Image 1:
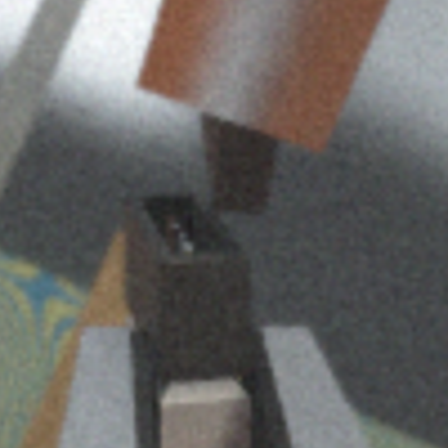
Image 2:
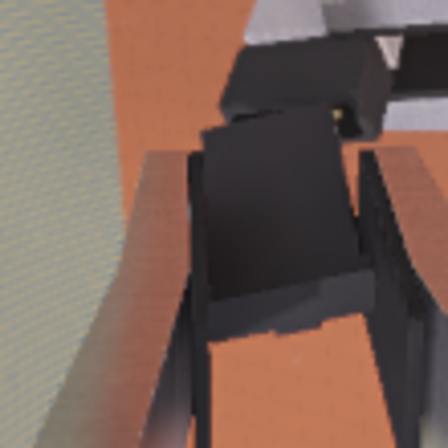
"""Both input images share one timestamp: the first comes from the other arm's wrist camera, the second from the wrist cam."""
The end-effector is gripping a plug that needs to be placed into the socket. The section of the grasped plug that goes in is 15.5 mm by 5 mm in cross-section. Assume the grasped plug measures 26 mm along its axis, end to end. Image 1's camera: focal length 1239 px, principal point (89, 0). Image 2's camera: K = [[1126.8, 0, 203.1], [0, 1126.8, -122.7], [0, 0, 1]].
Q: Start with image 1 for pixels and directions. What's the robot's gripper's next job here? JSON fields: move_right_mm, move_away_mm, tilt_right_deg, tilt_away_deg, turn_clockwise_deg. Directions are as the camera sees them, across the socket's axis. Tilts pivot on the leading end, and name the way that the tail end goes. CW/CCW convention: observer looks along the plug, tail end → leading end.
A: {"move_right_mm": -4.6, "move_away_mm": -1.4, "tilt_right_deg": -6, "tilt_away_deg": 19, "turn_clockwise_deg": -8}

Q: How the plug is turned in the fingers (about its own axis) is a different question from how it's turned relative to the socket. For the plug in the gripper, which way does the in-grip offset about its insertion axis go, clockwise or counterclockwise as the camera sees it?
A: counterclockwise

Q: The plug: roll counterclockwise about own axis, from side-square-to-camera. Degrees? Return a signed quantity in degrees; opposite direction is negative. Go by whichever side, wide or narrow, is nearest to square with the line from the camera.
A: 9.9

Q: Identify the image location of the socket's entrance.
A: (182, 221)

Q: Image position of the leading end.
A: (231, 163)

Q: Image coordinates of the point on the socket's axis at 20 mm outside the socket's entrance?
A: (181, 13)

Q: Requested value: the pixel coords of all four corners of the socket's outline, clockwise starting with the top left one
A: (138, 196), (191, 193), (232, 250), (171, 254)

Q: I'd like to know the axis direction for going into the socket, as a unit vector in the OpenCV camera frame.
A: [0.01, 0.99, 0.17]

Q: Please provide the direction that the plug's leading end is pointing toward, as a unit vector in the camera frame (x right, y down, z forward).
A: [-0.06, 0.87, 0.48]

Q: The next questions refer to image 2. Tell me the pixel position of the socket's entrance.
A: (296, 125)

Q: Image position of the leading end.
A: (269, 130)

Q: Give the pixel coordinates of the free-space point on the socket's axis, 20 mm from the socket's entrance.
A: (256, 261)

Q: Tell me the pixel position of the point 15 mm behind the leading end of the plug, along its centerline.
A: (280, 223)

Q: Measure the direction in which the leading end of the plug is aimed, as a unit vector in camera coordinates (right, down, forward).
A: [-0.03, -0.45, 0.89]

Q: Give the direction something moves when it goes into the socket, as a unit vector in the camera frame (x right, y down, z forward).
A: [0.28, -0.56, 0.78]

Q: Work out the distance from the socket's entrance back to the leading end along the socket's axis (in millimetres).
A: 5.4 mm

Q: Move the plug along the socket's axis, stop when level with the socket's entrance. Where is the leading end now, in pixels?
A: (279, 97)

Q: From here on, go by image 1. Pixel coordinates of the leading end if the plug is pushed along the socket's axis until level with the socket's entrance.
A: (231, 217)
